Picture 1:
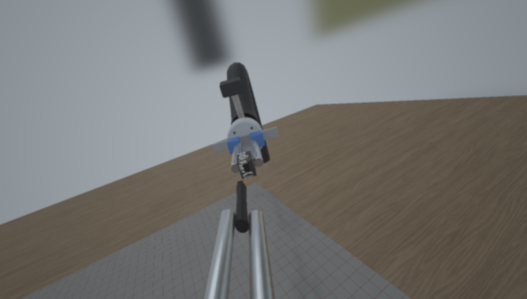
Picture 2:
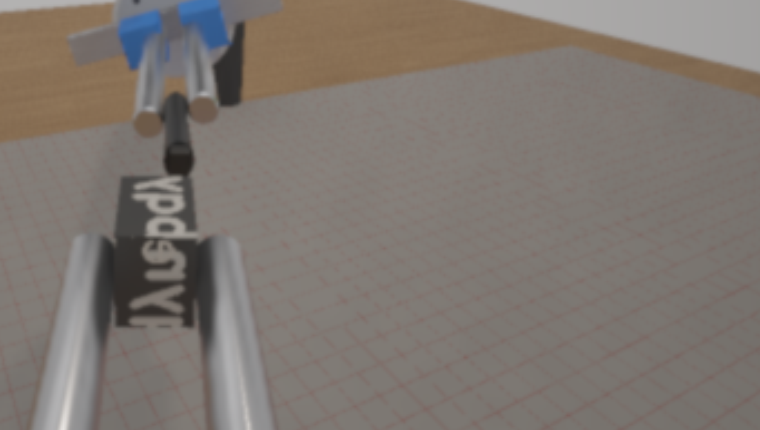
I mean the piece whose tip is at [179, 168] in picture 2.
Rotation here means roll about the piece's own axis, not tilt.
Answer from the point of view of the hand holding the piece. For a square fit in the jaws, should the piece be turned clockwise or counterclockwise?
Clockwise
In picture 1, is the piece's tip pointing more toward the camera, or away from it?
Away
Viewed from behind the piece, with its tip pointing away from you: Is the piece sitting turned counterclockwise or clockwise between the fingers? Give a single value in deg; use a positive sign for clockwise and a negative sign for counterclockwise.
-18
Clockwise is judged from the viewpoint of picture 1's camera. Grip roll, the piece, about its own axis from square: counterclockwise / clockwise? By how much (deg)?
Counterclockwise, 18°
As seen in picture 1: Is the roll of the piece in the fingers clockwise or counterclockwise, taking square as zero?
Counterclockwise
